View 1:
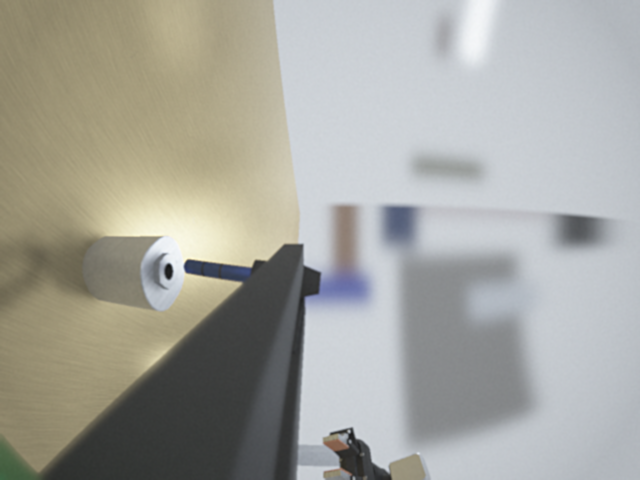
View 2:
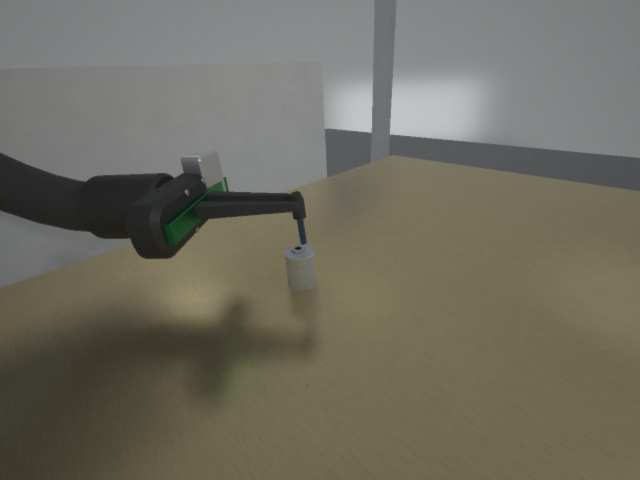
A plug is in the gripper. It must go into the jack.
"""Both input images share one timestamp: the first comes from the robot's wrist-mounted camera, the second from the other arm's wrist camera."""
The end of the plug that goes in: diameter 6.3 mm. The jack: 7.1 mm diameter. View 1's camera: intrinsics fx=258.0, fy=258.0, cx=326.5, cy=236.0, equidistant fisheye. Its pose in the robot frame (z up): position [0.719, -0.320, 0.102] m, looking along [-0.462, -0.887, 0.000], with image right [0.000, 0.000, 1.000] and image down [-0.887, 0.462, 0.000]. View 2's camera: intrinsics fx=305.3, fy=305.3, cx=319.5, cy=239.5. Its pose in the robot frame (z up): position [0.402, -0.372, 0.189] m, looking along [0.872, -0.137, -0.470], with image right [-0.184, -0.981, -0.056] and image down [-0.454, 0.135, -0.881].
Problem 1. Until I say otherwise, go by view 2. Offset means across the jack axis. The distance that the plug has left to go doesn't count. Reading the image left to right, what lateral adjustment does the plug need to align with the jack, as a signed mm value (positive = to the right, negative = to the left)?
-6.0 mm

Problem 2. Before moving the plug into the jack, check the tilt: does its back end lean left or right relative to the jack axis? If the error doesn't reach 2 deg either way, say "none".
left

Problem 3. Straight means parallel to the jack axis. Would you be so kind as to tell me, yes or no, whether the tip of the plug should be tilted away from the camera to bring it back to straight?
No
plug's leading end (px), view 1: (185, 265)
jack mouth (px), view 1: (168, 271)
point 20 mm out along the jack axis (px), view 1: (212, 273)
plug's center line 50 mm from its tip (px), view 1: (308, 282)
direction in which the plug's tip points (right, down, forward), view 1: [-1.00, -0.09, 0.02]
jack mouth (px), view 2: (298, 248)
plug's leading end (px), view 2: (303, 243)
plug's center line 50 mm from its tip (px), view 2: (296, 197)
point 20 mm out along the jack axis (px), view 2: (296, 230)
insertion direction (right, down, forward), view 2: [0.06, 0.88, 0.47]
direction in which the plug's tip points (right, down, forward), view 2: [0.10, 0.84, 0.54]
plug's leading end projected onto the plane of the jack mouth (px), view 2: (304, 248)
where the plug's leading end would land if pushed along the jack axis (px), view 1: (176, 265)

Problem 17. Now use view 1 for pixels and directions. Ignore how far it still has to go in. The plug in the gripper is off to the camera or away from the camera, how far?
Away from the camera, 5.4 mm.
